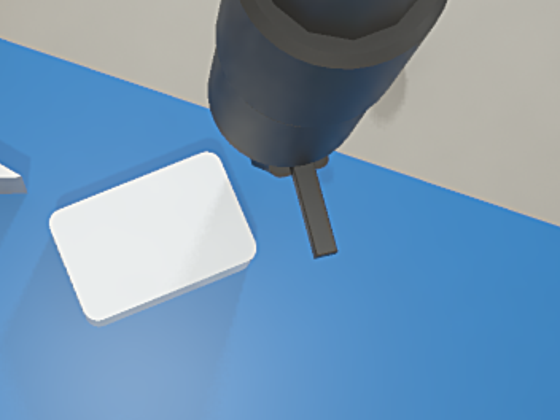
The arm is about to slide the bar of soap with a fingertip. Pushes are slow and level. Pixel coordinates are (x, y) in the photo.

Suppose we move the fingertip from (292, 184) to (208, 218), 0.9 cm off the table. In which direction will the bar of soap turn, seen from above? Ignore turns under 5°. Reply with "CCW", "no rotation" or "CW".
no rotation
